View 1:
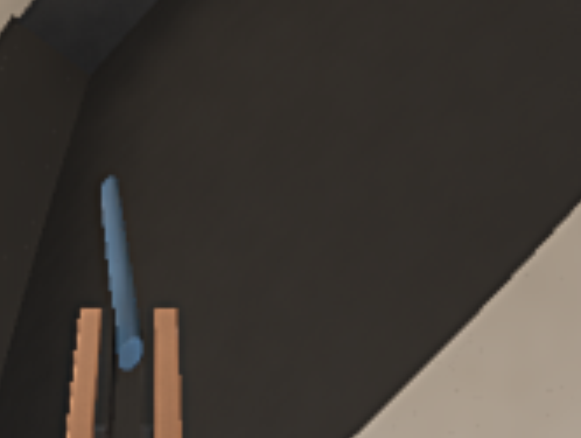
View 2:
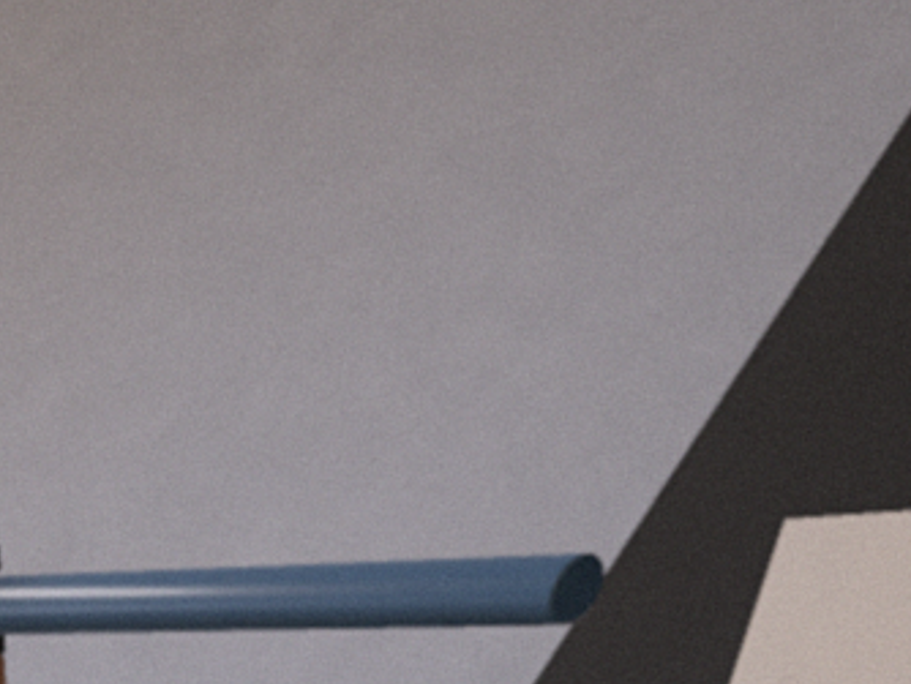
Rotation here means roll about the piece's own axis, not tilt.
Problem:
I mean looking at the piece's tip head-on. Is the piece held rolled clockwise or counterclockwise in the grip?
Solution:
Counterclockwise
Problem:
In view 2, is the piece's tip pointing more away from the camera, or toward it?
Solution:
Toward
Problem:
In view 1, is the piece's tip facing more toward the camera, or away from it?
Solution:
Away
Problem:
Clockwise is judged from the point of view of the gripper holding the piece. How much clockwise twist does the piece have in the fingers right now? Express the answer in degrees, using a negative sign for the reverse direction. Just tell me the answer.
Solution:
20
